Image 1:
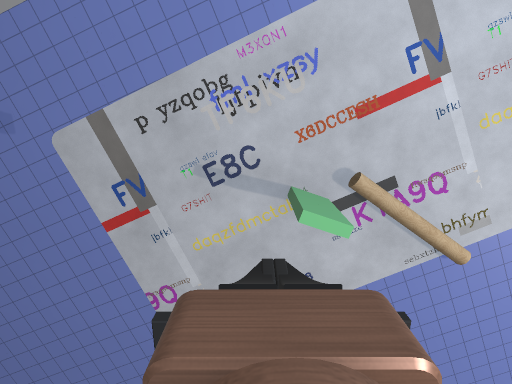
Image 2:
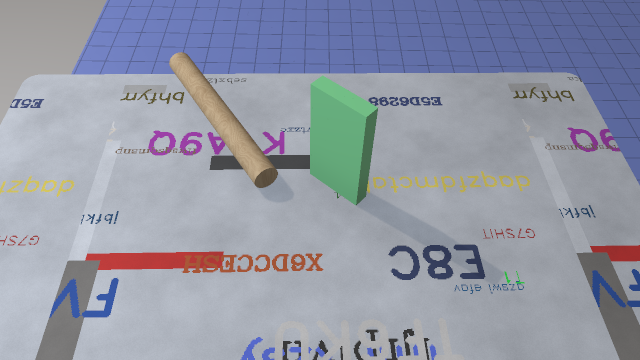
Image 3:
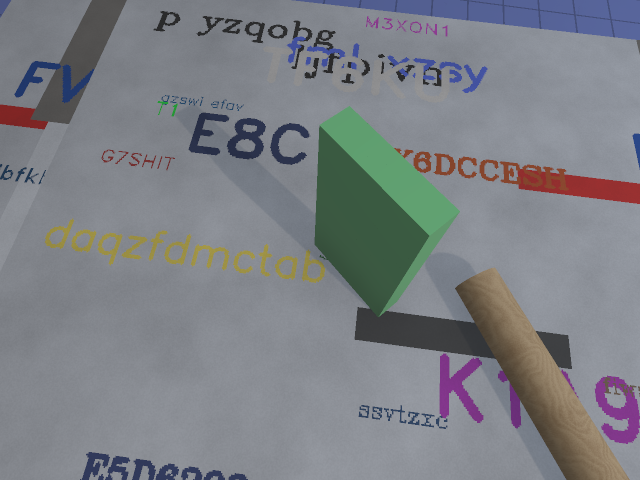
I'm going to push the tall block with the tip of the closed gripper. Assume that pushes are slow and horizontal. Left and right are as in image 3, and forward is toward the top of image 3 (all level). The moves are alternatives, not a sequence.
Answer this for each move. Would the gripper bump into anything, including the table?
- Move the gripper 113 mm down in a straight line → No
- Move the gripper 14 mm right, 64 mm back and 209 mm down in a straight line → Yes
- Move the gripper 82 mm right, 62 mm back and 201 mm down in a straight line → Yes
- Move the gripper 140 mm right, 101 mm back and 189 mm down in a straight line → No
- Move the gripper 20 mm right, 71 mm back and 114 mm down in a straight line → No
